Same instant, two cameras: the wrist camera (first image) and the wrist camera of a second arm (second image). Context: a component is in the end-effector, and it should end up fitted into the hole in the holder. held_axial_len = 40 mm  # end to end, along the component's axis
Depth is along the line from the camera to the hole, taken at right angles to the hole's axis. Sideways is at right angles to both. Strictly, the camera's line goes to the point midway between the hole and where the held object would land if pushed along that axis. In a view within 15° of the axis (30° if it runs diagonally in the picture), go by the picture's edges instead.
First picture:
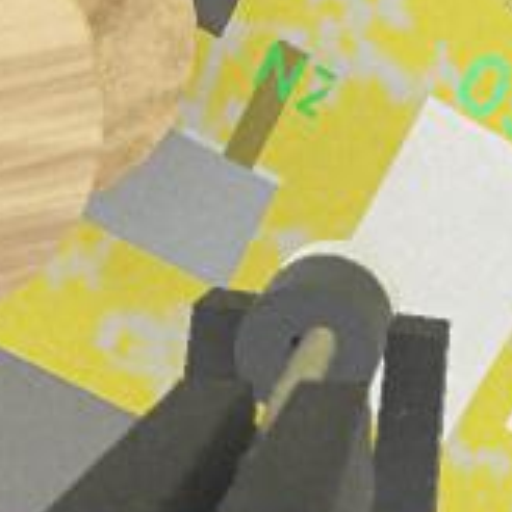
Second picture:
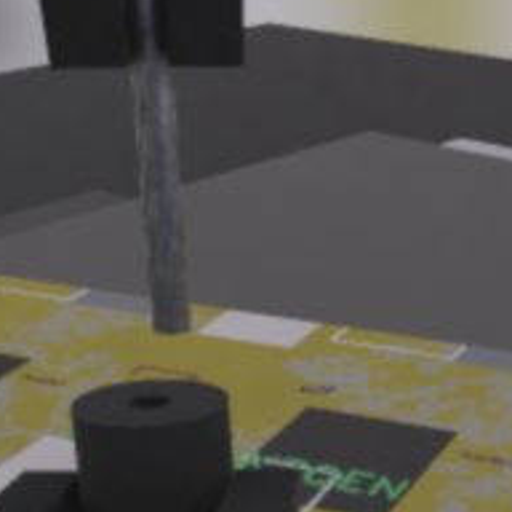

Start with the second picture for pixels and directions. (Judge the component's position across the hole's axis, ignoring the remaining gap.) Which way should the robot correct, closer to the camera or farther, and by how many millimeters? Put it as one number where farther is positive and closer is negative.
-3.4 mm

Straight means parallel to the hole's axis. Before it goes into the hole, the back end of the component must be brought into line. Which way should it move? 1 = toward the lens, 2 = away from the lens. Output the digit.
2

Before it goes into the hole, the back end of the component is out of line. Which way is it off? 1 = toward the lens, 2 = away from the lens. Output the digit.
1

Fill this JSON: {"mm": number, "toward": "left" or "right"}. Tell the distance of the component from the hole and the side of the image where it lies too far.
{"mm": 3.3, "toward": "right"}

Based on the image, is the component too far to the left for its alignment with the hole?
No
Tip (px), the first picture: [319, 344]
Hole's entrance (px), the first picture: [306, 353]
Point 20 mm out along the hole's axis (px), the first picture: [278, 401]
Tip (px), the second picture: [172, 329]
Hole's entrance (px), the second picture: [150, 401]
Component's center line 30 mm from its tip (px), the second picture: [151, 68]
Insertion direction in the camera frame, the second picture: [0.00, 0.92, 0.39]
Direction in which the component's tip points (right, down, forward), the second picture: [-0.01, 0.91, 0.42]
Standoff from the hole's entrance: 7.8 mm
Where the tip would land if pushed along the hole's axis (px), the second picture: [177, 391]
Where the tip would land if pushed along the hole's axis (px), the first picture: [328, 327]

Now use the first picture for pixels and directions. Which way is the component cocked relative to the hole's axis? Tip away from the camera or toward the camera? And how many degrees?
Toward, 2°
